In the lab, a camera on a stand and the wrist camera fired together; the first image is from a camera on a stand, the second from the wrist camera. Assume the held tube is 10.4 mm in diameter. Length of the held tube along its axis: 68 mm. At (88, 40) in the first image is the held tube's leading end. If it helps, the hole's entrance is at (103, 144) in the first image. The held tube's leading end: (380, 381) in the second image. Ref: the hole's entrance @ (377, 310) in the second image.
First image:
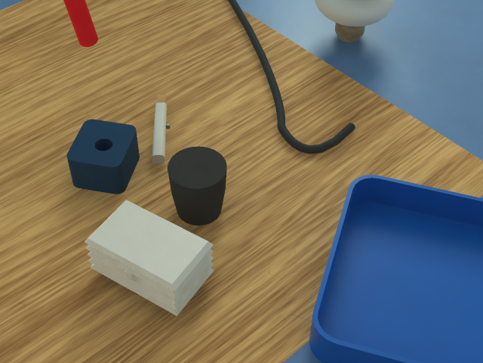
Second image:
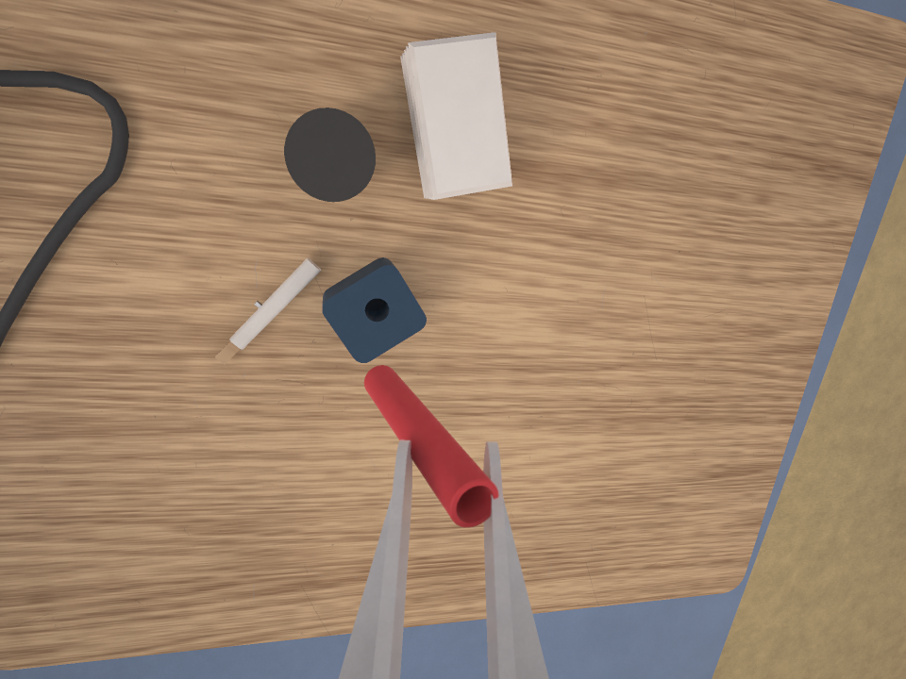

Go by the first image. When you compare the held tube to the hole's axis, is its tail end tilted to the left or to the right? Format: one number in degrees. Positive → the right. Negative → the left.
-7.8

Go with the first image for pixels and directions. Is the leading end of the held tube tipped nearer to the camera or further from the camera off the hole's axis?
Further

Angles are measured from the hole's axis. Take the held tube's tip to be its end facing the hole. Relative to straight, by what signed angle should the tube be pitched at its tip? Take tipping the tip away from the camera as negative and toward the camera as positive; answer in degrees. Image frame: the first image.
+6.0°

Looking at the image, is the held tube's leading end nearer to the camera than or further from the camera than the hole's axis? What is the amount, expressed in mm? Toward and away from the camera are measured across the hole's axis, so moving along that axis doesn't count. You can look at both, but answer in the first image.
Further, 7 mm

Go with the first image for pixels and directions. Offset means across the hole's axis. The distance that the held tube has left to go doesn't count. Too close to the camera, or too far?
Too far.

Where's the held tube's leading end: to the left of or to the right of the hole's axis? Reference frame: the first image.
Right

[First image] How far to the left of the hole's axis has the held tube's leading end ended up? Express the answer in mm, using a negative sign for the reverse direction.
-2
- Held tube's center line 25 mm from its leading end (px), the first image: (75, 3)
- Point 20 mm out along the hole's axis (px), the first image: (99, 119)
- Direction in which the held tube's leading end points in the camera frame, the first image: [0.10, 0.58, 0.81]
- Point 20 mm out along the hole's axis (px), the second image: (381, 322)
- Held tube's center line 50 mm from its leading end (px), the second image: (440, 459)
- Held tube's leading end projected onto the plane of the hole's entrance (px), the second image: (365, 321)
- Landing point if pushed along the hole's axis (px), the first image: (104, 136)

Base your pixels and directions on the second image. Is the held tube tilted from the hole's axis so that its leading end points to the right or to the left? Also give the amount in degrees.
Left, 9.6 degrees

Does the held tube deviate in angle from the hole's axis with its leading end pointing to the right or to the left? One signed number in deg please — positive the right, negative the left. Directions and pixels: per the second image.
-9.6
